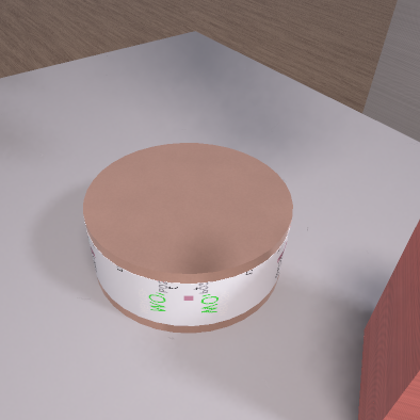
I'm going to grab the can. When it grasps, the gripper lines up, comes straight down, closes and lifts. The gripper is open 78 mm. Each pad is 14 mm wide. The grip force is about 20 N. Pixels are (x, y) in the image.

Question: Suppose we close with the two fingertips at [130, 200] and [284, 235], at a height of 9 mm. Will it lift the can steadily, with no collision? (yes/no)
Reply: no
